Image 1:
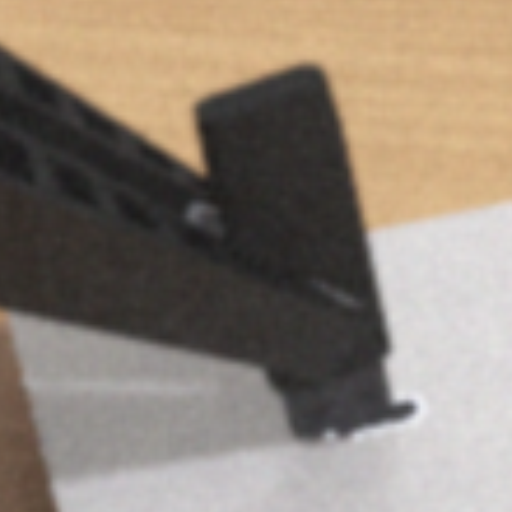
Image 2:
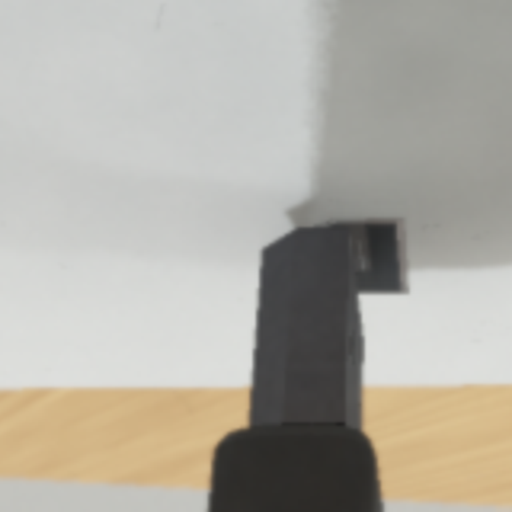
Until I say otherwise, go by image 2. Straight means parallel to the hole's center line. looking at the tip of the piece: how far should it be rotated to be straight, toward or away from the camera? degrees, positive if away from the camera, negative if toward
-8°
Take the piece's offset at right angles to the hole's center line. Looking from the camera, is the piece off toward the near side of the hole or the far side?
Near side
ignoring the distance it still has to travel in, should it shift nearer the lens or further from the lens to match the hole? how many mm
further from the lens, 3.9 mm
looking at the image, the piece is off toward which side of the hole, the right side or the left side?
the left side
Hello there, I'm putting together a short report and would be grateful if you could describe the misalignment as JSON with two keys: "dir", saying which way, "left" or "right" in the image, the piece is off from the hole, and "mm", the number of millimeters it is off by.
{"dir": "left", "mm": 2.2}
